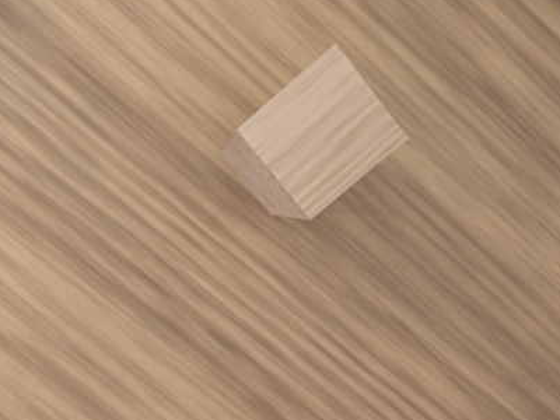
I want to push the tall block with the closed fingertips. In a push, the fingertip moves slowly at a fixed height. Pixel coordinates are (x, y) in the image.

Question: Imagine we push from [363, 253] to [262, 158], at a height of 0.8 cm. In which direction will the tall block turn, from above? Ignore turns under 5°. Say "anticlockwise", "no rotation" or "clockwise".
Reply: clockwise
